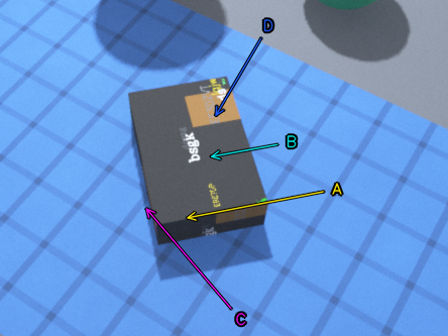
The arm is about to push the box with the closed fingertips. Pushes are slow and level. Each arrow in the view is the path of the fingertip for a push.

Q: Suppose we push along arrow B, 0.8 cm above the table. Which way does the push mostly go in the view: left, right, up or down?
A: left

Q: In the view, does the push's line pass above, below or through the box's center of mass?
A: Through it

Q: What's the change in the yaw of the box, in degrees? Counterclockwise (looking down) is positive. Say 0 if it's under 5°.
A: 0
